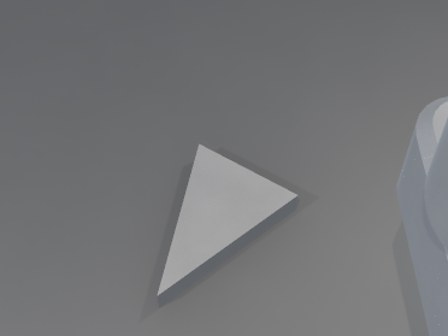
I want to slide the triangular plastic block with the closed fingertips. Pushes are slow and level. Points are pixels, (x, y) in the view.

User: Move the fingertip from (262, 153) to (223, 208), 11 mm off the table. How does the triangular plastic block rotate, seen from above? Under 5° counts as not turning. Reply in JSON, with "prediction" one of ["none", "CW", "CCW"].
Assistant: {"prediction": "none"}
